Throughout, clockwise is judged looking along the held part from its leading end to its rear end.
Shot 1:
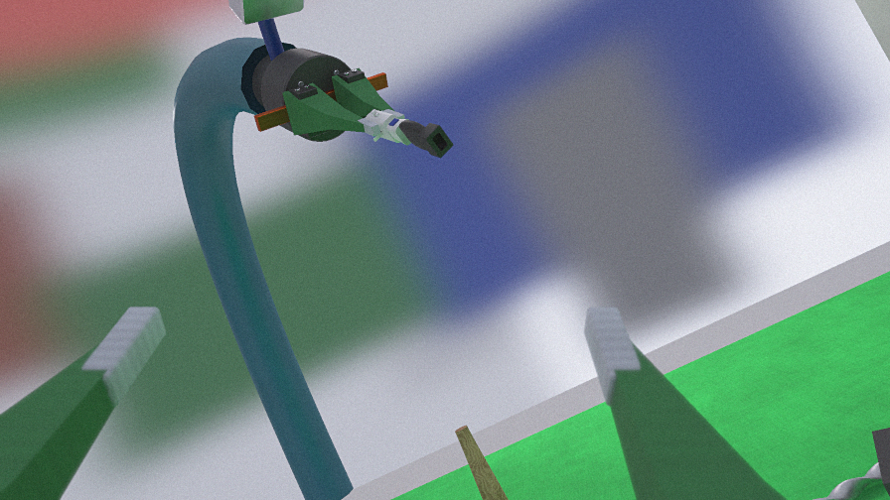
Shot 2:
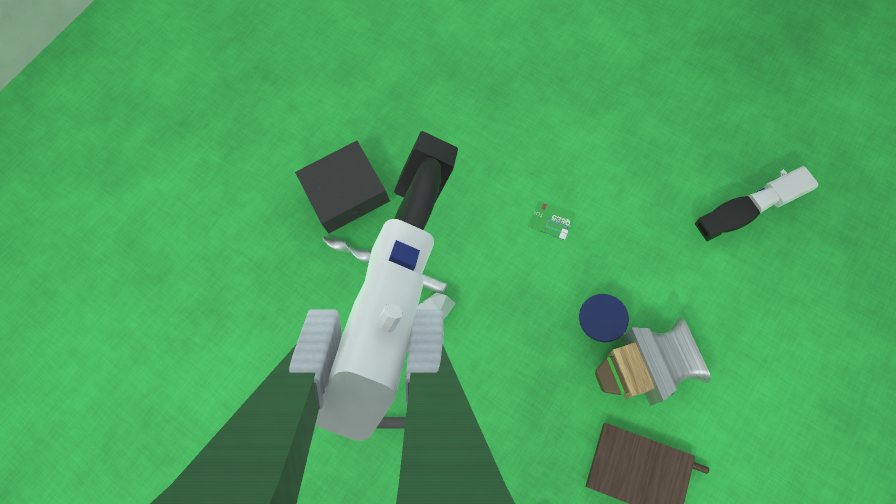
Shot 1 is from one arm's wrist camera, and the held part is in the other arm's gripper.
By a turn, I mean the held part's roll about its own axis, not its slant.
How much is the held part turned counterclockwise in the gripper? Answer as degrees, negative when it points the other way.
25

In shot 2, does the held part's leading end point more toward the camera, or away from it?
Away
